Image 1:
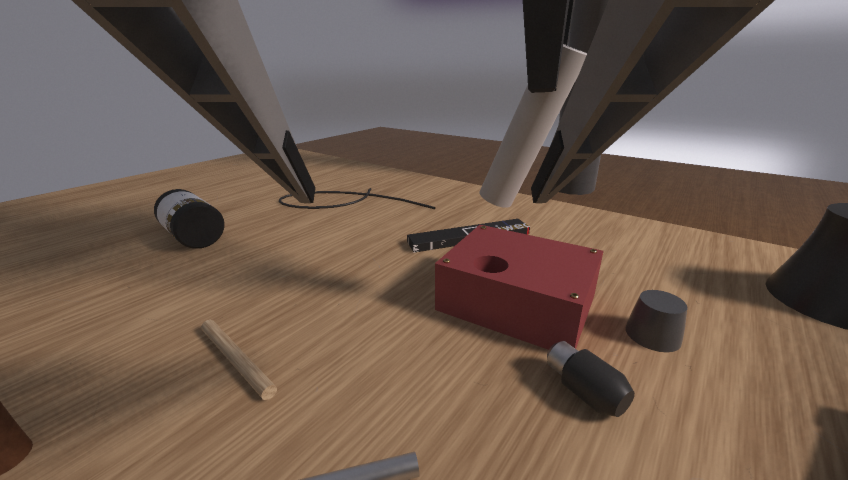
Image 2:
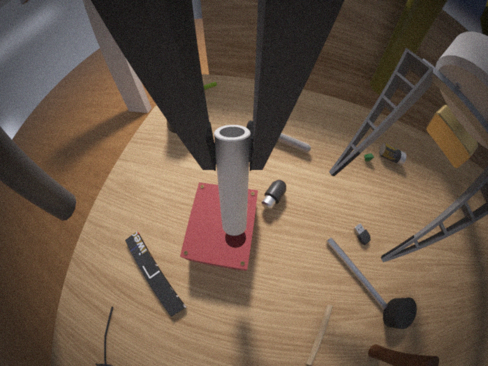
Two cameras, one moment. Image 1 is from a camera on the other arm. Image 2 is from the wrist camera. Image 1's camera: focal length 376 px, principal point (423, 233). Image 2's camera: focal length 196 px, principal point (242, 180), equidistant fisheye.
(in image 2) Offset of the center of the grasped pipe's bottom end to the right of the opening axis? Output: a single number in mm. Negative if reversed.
1
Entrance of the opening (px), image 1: (490, 263)
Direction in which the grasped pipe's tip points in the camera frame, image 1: [-0.30, 0.79, 0.53]
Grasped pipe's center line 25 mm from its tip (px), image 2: (233, 205)
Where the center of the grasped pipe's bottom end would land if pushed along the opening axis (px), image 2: (236, 237)
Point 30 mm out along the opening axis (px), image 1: (493, 220)
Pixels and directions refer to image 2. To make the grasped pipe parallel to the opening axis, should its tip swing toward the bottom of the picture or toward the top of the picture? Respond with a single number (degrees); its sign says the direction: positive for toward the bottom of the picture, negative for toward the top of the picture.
-21
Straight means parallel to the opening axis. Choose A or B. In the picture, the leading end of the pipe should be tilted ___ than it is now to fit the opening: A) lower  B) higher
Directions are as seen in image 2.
B
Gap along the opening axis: 44 mm
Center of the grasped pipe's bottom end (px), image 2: (234, 225)
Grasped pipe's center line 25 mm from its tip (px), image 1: (514, 159)
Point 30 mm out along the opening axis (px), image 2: (234, 230)
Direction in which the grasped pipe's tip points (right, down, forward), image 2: [-0.01, 0.77, 0.64]
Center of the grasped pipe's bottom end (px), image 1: (495, 197)
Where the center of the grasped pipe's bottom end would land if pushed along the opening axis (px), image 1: (491, 264)
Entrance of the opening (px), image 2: (235, 237)
